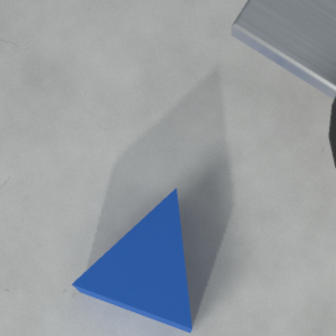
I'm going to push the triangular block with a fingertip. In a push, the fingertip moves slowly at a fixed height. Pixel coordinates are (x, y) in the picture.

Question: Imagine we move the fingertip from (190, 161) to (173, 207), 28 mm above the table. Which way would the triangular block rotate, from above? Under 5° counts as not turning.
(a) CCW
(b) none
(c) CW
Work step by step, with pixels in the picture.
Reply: In the picture, it goes mostly down.
The center of mass is at (147, 271).
The push's line passes through the center of mass.
Pushing down, through the center of mass, slides it with almost no turn.
Answer: b
